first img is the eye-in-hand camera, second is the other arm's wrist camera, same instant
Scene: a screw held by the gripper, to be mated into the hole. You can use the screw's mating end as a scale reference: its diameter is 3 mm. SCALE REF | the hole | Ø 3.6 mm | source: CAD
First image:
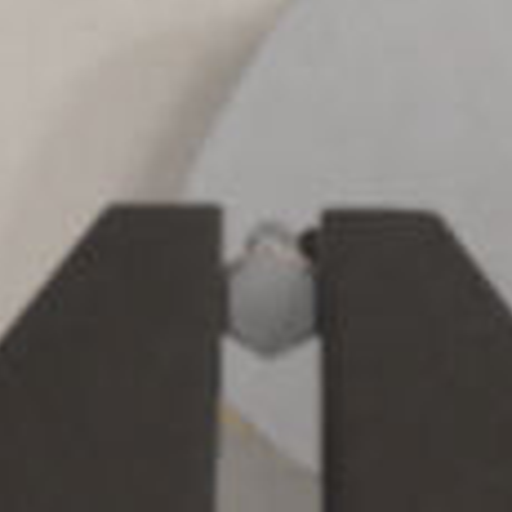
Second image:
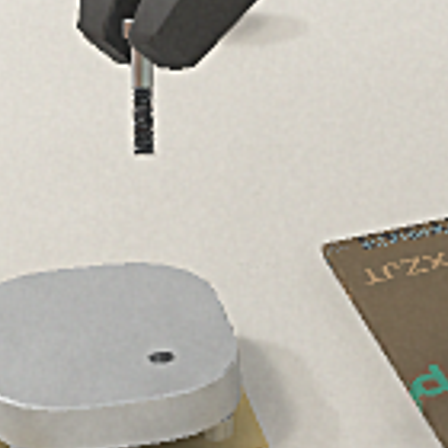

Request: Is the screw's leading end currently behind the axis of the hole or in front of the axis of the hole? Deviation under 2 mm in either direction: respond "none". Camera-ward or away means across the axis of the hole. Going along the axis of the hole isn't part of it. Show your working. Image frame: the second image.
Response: Tip at [144, 154], hole at [161, 357]
Gap along the axis ≈ 30.0 mm
Pushed straight in, it lands at [161, 348]
Its miss has a component of 9.3 px away from the viewer
Scale that way ≈ 3.35 px/mm
Offset = 9.3 / 3.35 = 2.8 mm
Answer: Behind

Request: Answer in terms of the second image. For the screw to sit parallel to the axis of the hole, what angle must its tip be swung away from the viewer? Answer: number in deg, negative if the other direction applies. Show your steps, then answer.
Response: If it were straight, the screw would be seen about 68° from end-on
It's seen about 84° from end-on
Its back end leans 84 - 68 = 16° away from the viewer, so its tip points toward the viewer
Answer: +16

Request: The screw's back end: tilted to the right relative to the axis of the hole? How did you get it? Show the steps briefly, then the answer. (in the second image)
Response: Tip at [144, 154]
10 mm back along its center line: [142, 78]
If it were straight, that would be at [137, 82]
The difference has a component of 5.2 px to the right
At about 7.81 px/mm, that's 5.2 / 7.81 = 0.7 mm
Its back end leans asin(0.7 / 10) = 4° that way, so its tip points to the left
Answer: Yes
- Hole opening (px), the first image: [316, 254]
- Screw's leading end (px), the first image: [271, 247]
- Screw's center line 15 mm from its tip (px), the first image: [271, 295]
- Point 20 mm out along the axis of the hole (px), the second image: [150, 230]
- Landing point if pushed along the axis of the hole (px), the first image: [348, 283]

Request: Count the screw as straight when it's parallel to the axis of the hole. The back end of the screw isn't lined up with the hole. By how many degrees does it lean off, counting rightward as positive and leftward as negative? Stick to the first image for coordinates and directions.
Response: +9°

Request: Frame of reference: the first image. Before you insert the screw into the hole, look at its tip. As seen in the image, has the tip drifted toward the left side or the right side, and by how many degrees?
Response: The left side, 9 degrees
